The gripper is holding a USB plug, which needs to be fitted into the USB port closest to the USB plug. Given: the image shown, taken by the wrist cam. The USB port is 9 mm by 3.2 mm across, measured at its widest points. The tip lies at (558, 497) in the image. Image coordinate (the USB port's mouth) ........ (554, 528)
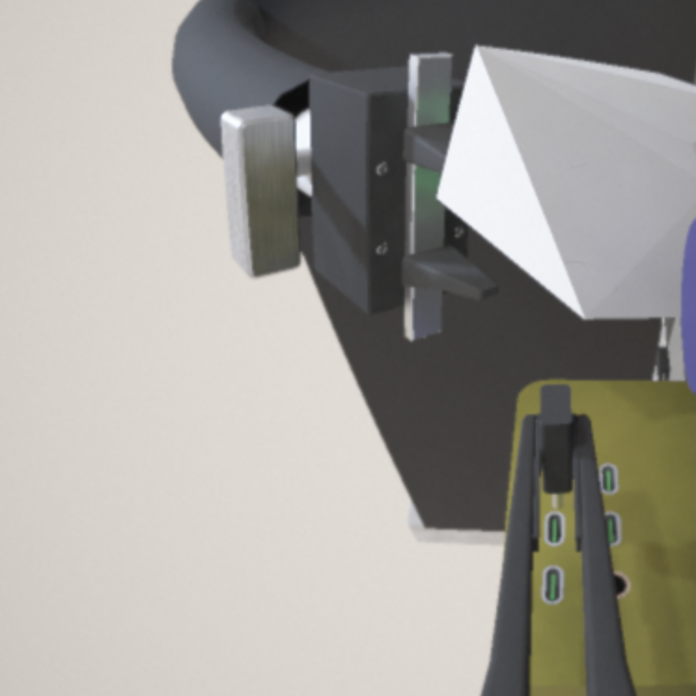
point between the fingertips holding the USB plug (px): (556, 420)
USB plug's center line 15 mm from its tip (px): (556, 444)
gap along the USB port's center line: 12 mm
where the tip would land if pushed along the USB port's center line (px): (558, 532)
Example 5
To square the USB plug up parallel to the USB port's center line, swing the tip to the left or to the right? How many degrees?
1° left
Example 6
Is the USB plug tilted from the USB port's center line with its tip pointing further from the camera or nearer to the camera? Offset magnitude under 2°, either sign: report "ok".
nearer
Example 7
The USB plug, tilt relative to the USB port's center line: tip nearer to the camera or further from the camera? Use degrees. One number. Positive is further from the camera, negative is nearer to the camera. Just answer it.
-7
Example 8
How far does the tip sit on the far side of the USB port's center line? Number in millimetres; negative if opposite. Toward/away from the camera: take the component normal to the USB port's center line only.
-1
